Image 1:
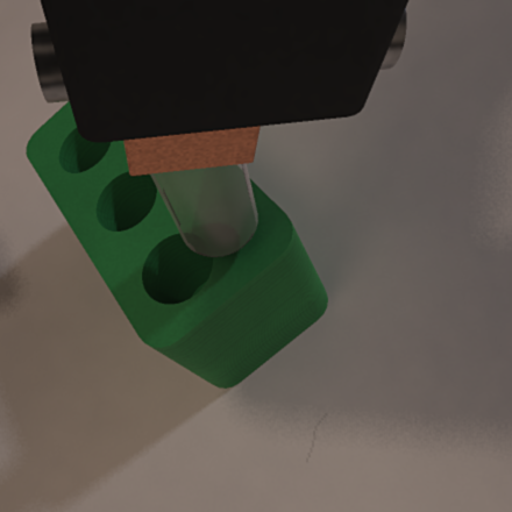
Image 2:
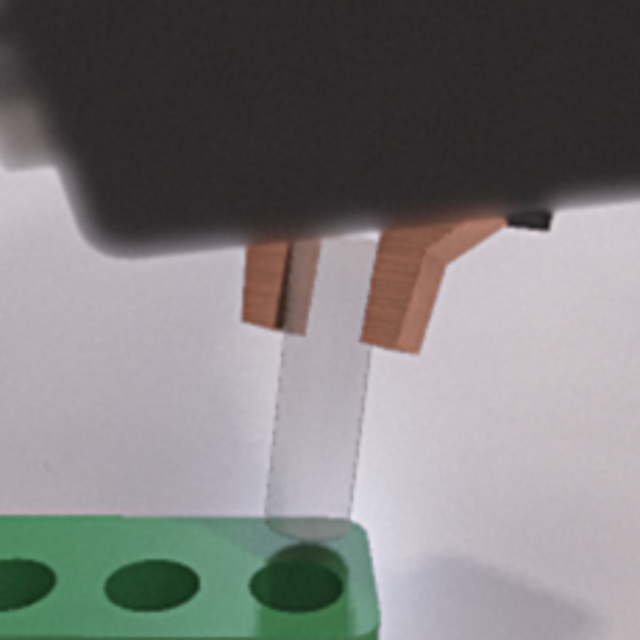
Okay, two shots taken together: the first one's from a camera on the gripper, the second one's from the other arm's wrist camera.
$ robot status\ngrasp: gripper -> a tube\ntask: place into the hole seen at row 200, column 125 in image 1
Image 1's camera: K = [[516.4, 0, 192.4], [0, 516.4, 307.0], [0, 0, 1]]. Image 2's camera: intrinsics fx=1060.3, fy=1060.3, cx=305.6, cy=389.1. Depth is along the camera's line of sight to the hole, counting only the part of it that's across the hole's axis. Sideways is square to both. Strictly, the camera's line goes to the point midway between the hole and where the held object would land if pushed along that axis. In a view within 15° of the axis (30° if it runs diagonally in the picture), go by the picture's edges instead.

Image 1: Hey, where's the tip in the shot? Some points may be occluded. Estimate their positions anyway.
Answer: (219, 224)
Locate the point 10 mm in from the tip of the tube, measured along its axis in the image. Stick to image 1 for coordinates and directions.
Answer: (208, 194)
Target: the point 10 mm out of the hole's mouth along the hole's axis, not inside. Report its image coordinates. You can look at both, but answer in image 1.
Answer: (101, 175)
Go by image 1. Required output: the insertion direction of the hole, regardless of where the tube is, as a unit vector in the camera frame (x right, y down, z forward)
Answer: [0.41, 0.35, 0.84]
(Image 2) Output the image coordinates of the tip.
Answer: (306, 527)
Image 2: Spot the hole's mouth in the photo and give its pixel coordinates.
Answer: (152, 584)
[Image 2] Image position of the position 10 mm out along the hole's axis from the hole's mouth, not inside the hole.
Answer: (150, 532)
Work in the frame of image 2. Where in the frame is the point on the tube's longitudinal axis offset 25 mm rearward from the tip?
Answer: (322, 389)
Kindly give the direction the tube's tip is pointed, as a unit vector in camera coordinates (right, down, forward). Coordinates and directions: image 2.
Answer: [-0.11, 0.97, 0.23]
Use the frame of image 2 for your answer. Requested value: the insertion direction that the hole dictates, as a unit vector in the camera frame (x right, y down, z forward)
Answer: [-0.02, 0.92, 0.39]
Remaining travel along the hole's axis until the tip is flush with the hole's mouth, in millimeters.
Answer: 4.1 mm
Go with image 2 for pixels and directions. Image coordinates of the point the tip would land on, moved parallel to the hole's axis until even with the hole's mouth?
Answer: (305, 547)
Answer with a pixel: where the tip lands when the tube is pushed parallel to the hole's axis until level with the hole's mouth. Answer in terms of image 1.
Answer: (227, 234)
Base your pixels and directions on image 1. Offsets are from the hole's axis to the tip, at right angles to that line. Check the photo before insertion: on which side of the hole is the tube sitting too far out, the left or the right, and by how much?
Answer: The right, 11.3 mm
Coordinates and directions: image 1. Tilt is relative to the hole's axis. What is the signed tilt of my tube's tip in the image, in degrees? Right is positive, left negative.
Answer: -9°
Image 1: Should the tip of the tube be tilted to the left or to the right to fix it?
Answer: The tip should be tilted to the right.
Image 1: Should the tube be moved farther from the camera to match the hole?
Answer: Yes
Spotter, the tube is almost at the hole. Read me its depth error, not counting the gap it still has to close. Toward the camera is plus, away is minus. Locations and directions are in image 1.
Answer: +25.9 mm
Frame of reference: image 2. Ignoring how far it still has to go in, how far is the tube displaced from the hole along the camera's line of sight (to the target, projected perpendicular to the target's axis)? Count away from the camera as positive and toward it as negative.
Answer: +11.0 mm
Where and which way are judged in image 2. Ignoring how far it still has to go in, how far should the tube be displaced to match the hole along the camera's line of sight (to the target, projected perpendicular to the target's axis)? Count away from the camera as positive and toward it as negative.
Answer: -11.0 mm
